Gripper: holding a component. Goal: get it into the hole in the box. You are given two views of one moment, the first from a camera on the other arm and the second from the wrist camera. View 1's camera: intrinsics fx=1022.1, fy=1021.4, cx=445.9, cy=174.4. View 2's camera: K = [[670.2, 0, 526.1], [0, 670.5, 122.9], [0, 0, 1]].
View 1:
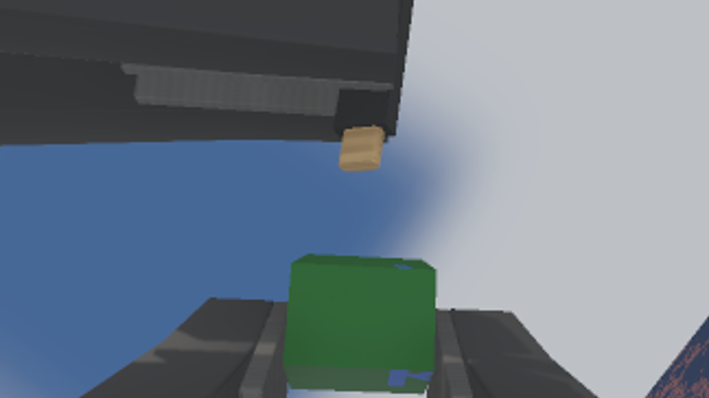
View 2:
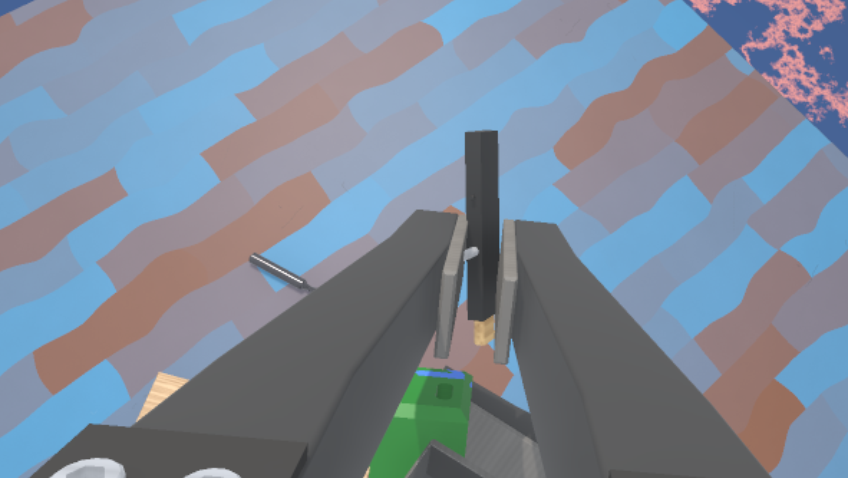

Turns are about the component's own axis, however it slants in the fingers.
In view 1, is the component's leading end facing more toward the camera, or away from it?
Toward
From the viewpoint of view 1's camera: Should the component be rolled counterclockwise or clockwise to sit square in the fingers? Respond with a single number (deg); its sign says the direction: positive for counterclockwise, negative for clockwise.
-26
